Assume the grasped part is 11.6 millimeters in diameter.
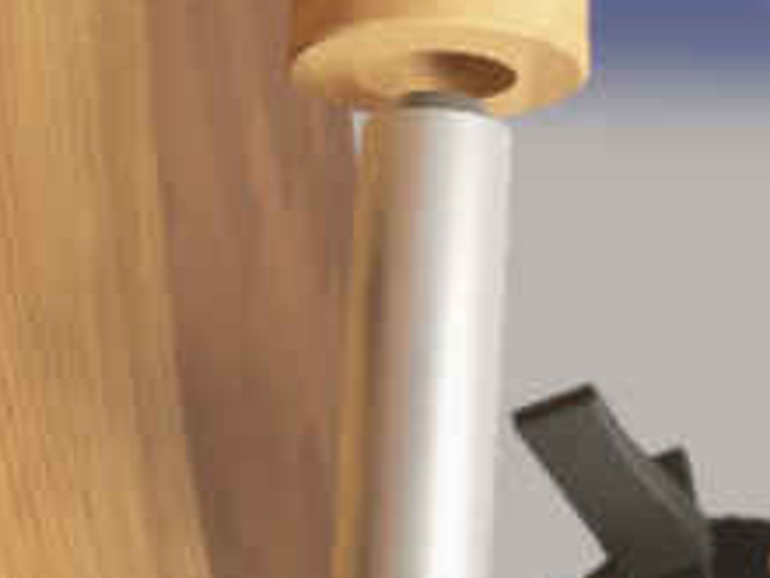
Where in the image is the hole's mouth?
(437, 78)
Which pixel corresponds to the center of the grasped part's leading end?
(437, 105)
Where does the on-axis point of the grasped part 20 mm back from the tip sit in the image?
(422, 362)
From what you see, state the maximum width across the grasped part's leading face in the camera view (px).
97
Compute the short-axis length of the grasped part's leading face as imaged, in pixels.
27
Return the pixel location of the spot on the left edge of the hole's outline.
(356, 77)
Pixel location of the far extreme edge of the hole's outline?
(436, 102)
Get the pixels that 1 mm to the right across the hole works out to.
12.9
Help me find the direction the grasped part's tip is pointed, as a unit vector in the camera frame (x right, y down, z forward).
[0.05, -0.99, 0.16]
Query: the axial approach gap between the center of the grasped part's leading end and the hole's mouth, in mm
1.7
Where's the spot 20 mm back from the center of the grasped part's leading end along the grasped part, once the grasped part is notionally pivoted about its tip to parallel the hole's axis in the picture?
(435, 362)
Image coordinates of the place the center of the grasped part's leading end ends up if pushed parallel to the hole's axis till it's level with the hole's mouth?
(438, 85)
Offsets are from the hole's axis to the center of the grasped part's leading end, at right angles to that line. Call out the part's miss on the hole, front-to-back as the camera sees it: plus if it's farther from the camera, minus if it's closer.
+1.6 mm
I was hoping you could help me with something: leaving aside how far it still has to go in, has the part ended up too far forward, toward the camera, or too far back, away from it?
back
